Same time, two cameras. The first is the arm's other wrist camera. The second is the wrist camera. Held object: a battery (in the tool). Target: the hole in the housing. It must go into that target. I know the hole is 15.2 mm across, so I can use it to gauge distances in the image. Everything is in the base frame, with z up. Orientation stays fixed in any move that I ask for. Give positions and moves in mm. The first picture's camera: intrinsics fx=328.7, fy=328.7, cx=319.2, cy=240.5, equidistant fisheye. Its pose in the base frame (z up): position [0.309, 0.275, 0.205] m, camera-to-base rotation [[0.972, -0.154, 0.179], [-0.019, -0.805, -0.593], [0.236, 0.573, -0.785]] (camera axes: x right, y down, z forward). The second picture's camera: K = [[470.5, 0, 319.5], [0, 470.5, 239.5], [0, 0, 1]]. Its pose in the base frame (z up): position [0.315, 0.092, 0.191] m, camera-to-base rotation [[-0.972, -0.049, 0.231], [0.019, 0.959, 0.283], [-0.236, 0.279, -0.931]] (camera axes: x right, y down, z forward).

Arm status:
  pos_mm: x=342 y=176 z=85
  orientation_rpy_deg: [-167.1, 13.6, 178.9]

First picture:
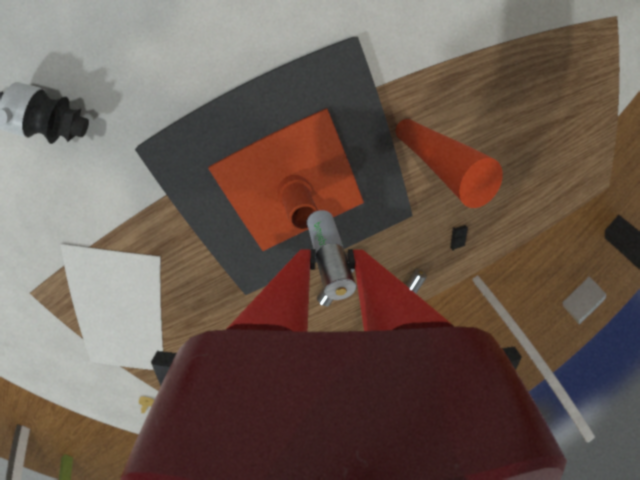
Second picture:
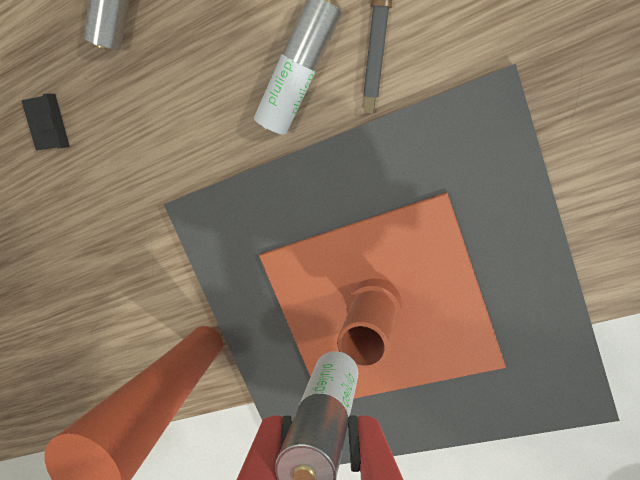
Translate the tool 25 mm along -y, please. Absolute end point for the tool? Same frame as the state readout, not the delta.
x=342 y=151 z=85

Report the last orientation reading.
[-167.1, 13.6, 178.9]
